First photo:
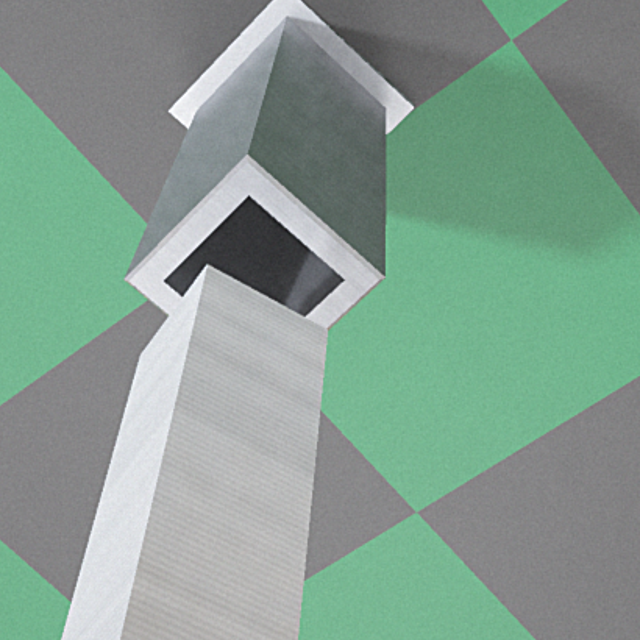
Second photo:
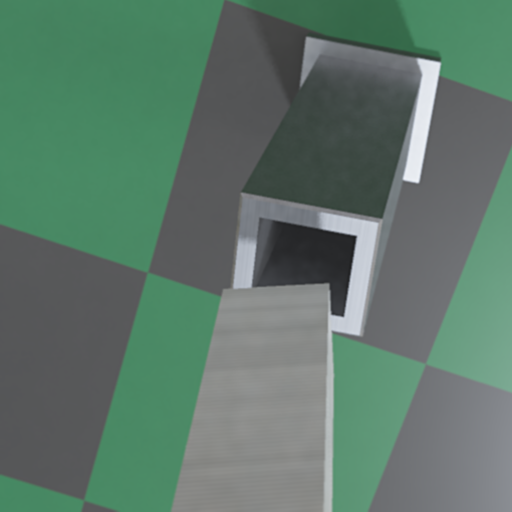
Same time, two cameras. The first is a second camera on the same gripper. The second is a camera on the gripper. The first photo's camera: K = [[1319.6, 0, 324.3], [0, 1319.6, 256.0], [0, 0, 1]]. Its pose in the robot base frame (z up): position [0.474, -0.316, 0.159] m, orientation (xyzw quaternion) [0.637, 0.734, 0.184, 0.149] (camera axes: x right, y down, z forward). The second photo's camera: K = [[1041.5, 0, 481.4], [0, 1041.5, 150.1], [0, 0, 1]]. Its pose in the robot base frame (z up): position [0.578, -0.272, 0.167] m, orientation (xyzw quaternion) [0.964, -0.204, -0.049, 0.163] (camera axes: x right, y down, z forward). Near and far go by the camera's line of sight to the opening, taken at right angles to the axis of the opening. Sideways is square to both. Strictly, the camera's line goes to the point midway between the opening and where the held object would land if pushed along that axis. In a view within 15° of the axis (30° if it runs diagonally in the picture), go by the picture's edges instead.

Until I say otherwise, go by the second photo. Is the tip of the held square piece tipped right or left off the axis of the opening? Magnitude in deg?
7° left
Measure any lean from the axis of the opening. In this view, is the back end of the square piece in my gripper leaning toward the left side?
No
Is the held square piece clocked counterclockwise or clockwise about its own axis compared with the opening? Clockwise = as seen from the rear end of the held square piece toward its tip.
Counterclockwise
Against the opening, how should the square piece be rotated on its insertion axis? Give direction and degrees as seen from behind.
Clockwise 10°
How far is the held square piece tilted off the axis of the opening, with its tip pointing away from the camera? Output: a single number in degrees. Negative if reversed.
+8
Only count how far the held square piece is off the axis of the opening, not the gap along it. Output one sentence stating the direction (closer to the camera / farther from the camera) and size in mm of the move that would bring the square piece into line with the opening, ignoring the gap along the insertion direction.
Move it 0.7 mm closer to the camera.
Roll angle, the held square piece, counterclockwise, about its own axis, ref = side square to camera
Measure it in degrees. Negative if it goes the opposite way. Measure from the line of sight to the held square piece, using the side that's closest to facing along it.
+9
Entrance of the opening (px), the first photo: (253, 280)
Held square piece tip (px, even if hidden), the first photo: (233, 338)
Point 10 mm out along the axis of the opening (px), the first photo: (242, 330)
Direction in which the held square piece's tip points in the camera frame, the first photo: [0.06, -0.57, 0.82]
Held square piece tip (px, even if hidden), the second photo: (279, 330)
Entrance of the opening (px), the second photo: (302, 268)
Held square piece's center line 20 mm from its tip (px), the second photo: (268, 433)
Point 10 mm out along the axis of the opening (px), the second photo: (285, 313)
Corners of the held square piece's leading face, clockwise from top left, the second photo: (229, 291), (324, 286), (328, 367), (236, 372)
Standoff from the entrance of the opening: 12.3 mm
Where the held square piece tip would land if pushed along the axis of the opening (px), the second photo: (302, 273)
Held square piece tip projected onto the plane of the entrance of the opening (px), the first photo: (248, 275)
